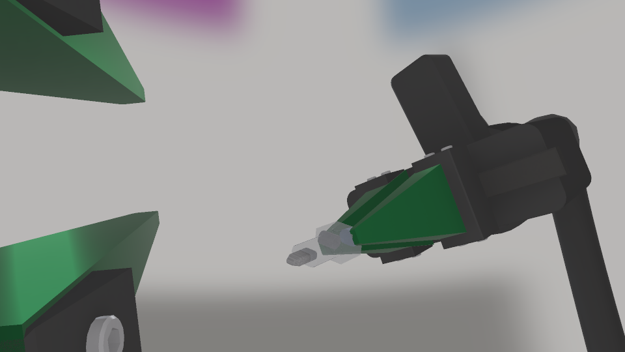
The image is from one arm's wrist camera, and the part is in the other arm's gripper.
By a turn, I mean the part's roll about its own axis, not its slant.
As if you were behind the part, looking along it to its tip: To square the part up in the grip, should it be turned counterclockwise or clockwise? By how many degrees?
31° clockwise
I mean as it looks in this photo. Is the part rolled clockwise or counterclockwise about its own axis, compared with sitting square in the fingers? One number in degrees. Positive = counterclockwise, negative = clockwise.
-31
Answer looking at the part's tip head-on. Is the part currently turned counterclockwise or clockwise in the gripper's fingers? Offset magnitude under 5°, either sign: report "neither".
Clockwise
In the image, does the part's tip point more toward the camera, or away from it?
Toward
